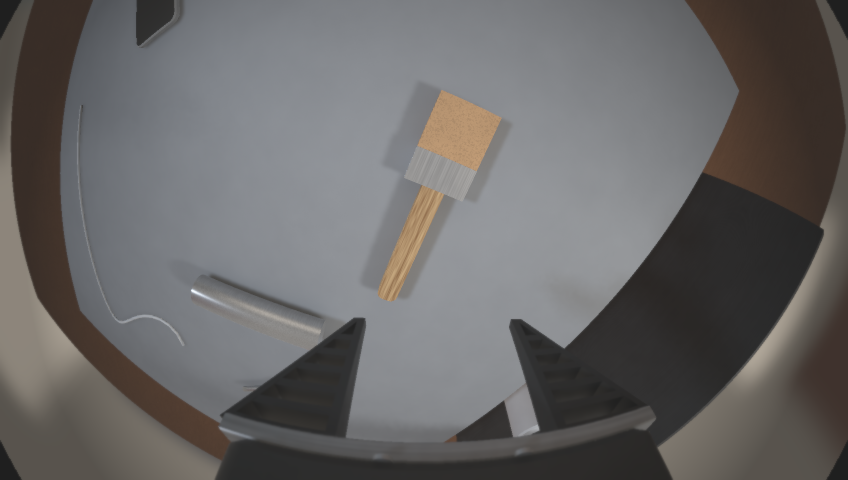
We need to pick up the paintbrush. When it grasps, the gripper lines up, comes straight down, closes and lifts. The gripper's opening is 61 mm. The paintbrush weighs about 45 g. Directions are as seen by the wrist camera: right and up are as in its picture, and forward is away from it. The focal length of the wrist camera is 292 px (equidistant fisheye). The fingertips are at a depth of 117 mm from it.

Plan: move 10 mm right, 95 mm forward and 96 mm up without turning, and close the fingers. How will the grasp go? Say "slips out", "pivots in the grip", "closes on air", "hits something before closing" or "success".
success

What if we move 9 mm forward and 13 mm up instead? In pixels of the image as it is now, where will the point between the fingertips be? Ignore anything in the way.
(438, 288)

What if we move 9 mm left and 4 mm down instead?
(416, 334)
